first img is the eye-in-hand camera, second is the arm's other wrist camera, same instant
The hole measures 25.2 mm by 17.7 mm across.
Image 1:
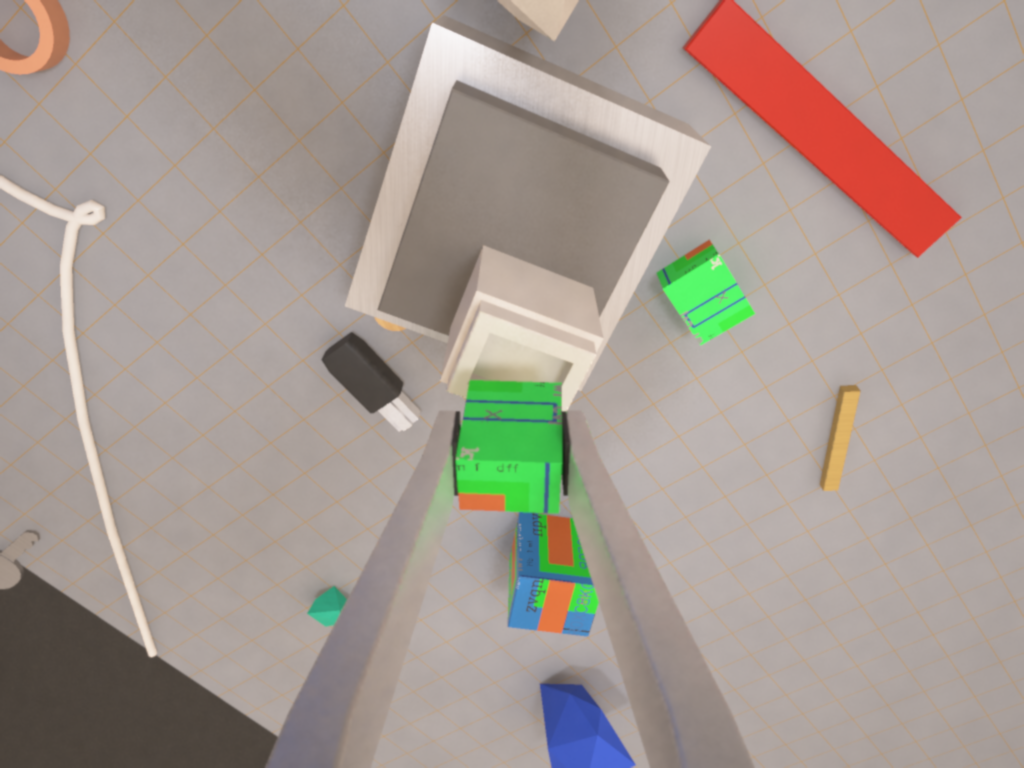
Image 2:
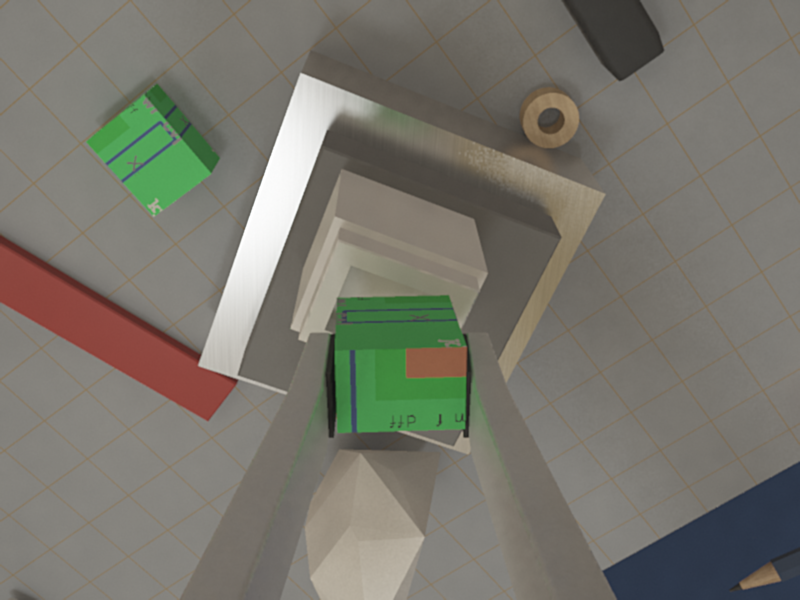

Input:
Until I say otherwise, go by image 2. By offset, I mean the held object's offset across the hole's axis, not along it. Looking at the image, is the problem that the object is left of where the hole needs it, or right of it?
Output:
It's right of it.
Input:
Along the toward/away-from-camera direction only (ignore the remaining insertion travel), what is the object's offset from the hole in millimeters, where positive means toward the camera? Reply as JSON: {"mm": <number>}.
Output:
{"mm": 2.5}
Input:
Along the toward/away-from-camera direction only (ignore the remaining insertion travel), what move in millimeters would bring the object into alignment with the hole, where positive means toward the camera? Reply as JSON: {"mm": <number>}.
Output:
{"mm": -2.5}
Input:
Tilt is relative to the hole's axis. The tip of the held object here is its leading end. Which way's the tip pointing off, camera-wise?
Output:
Away from the camera.
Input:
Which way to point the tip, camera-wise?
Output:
Toward the camera.
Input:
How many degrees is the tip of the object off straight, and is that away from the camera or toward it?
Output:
7°, away from the camera
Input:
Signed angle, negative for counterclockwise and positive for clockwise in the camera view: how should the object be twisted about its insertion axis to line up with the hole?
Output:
22°
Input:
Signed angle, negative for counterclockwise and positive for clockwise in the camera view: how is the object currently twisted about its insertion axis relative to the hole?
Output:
-22°
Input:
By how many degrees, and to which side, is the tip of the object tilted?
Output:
2° to the left
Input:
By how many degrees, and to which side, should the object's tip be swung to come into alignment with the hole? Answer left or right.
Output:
2 degrees, right
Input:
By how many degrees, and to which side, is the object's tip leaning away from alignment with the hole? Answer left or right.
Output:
2 degrees, left
